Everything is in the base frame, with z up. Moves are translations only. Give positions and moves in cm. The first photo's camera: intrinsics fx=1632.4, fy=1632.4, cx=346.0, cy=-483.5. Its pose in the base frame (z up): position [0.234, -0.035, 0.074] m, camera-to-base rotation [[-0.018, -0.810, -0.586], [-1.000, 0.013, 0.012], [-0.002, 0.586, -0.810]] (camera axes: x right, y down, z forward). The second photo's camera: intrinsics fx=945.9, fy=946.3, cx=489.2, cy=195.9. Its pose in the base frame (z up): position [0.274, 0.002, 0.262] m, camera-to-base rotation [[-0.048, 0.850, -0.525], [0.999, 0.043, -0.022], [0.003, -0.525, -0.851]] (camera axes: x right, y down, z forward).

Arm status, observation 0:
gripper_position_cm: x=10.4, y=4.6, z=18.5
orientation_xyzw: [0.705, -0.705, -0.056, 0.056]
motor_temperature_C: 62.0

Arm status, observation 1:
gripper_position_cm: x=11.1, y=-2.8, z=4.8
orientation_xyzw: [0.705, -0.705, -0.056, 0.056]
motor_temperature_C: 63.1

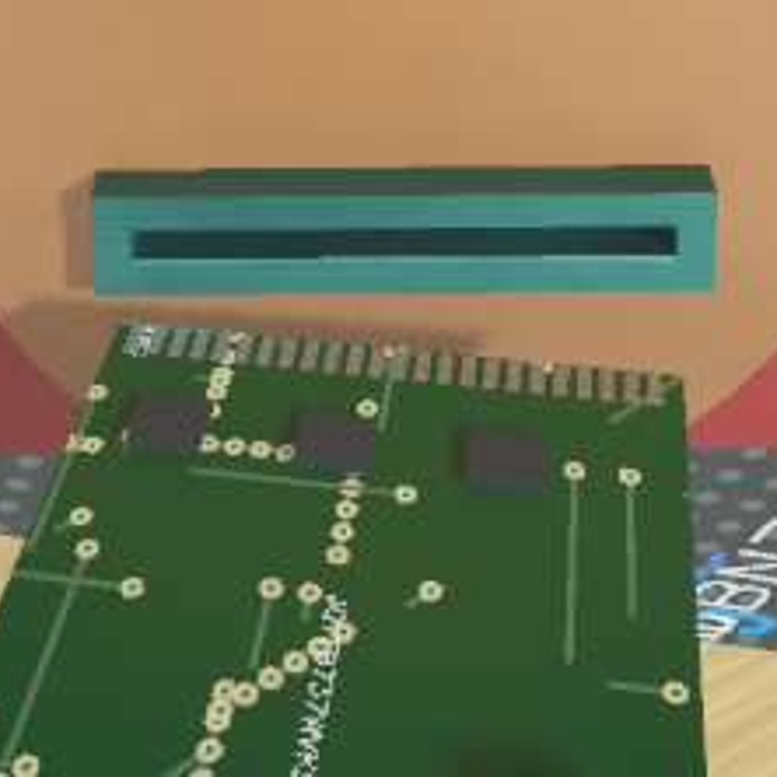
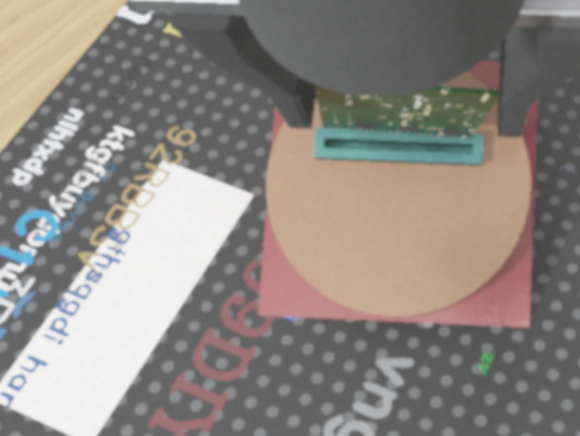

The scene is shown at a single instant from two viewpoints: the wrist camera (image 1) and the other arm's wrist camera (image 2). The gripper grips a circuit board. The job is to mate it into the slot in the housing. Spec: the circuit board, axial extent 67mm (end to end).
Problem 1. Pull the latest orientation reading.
[0.705, -0.705, -0.056, 0.056]

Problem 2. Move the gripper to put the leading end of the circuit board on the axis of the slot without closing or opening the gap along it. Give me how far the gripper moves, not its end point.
x=0.2, y=-0.1, z=-0.1

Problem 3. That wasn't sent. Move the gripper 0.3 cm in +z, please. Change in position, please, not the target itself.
x=0.0, y=0.0, z=0.3

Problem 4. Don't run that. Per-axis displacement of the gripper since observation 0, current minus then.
x=0.7, y=-7.4, z=-13.7
